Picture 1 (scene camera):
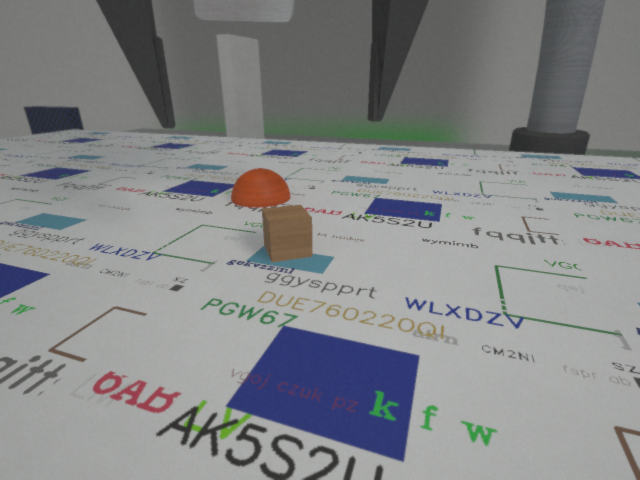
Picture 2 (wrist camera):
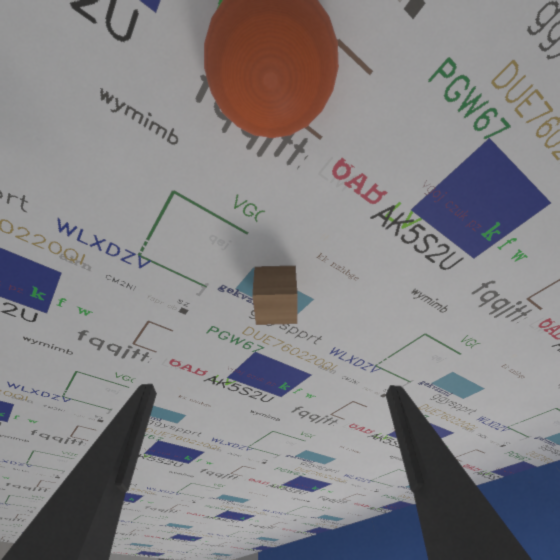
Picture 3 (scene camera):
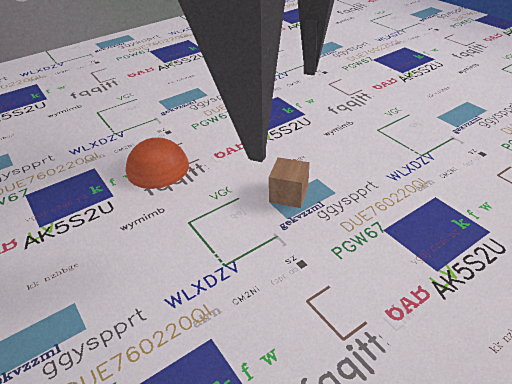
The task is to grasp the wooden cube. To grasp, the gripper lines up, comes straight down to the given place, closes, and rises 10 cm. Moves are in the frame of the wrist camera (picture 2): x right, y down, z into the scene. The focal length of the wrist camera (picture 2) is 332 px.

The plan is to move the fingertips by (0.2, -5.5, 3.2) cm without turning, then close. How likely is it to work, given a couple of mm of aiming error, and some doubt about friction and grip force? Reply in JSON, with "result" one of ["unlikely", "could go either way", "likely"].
{"result": "unlikely"}
